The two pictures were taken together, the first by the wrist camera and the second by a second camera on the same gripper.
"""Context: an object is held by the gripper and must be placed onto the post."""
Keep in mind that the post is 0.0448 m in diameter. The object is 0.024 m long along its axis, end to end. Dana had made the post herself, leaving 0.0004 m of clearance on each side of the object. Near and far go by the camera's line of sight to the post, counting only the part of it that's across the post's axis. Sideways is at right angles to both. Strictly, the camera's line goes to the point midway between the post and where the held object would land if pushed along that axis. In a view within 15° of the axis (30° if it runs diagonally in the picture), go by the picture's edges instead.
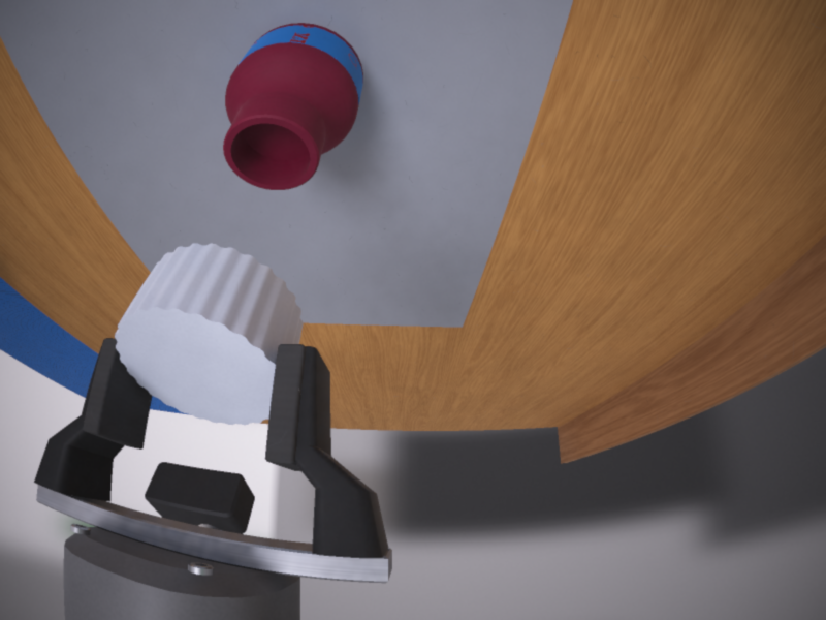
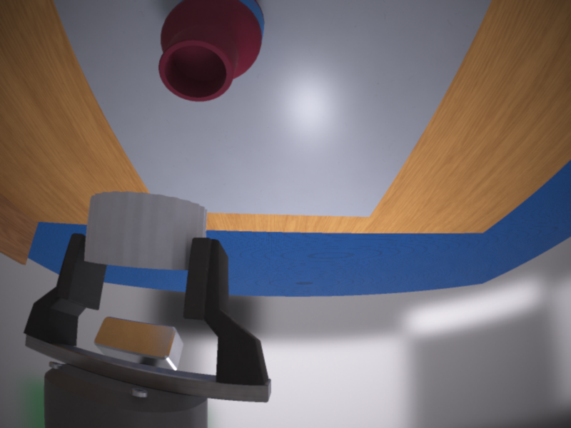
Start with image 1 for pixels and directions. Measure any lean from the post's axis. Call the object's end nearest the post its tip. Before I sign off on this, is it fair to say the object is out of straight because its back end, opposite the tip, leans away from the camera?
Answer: No
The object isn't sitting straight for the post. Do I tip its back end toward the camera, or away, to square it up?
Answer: Away
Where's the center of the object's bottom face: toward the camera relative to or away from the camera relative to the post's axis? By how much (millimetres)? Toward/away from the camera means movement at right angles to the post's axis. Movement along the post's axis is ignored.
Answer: toward, 10.7 mm
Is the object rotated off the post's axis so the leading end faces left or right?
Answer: right
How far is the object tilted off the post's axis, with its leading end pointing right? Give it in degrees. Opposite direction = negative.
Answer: 8
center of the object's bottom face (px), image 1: (223, 311)
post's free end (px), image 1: (269, 156)
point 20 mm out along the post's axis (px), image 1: (258, 188)
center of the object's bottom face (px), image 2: (148, 206)
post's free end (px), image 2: (194, 73)
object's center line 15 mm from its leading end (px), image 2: (145, 242)
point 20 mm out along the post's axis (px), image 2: (186, 93)
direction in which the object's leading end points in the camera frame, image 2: [0.02, -0.98, 0.18]
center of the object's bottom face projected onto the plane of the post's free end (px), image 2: (189, 86)
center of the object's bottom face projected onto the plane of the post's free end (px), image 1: (276, 139)
